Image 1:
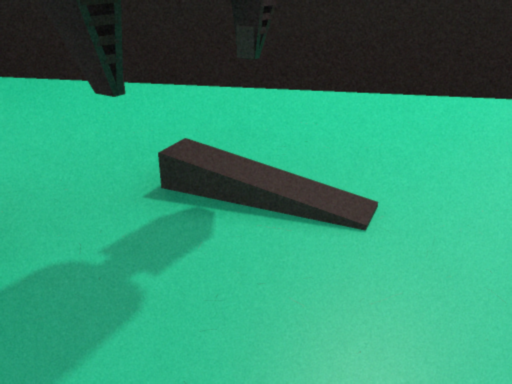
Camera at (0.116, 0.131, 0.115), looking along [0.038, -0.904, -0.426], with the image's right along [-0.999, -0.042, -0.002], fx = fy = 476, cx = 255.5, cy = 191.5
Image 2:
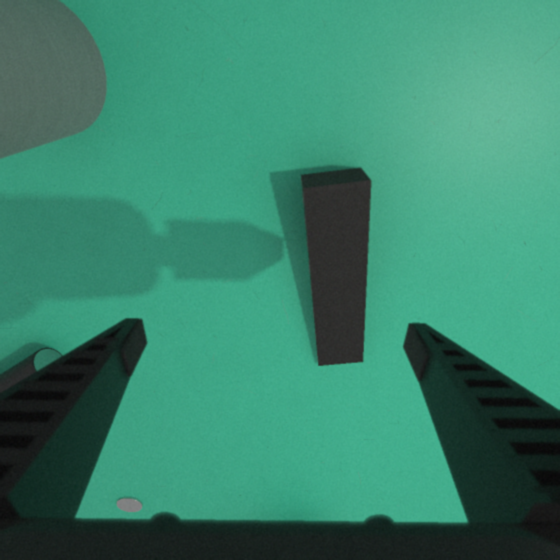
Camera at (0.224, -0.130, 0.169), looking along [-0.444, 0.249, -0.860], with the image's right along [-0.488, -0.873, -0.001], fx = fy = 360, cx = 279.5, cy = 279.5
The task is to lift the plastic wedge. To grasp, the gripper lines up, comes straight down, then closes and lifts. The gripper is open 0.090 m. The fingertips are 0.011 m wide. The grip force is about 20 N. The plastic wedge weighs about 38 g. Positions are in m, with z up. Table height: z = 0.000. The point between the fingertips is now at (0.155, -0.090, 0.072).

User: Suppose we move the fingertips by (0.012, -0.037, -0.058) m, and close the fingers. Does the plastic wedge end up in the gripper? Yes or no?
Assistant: Yes
